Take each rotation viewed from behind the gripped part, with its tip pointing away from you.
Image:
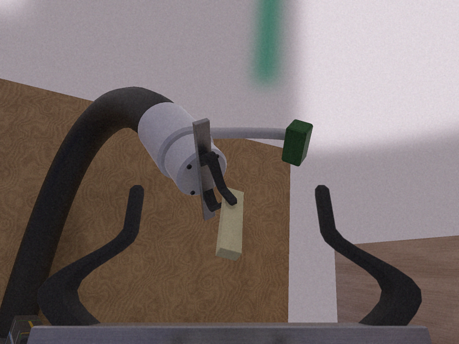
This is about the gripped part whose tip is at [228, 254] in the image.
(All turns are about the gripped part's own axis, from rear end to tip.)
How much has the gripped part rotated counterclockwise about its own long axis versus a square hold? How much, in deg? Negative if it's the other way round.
19.9
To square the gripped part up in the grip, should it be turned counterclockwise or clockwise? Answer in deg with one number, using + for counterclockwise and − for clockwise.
-19.9
